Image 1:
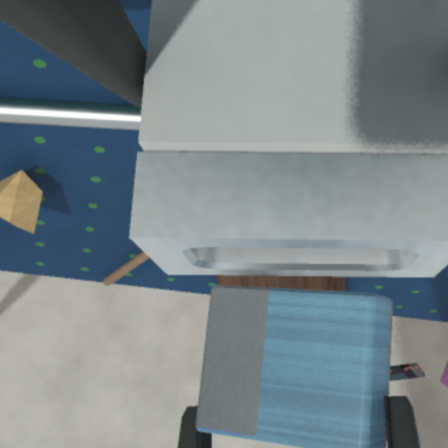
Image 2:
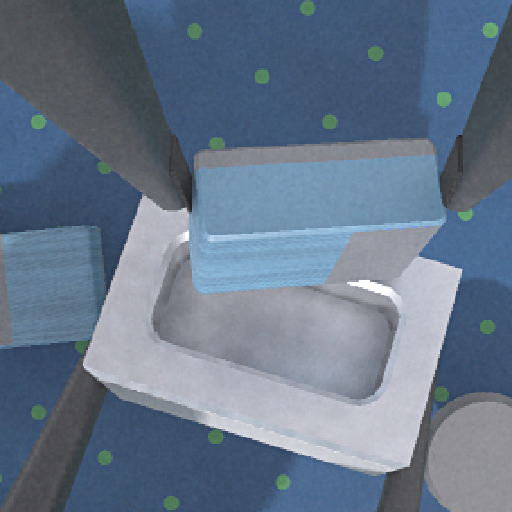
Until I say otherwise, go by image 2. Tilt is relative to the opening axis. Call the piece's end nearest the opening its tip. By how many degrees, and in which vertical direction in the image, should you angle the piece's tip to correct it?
3° up
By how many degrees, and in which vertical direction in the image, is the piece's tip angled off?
3° down
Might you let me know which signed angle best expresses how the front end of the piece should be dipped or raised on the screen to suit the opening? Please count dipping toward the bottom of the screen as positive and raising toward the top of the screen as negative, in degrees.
-3°
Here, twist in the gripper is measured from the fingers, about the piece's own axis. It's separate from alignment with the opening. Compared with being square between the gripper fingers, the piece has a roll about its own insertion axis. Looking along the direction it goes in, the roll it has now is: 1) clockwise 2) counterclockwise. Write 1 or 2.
2
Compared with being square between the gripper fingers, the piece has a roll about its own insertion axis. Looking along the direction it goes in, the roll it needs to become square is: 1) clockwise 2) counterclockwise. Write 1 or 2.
1
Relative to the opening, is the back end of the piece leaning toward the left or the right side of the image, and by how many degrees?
Toward the right side, 5 degrees
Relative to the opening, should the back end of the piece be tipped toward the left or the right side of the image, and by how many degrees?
Toward the left side, 5 degrees
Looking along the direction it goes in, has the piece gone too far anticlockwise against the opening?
Yes
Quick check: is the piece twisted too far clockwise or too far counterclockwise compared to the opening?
counterclockwise
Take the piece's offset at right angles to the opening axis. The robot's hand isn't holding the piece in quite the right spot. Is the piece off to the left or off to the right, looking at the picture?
It's off to the right.
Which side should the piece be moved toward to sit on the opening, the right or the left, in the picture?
left
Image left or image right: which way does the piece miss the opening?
Image right
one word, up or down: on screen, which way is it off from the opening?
up
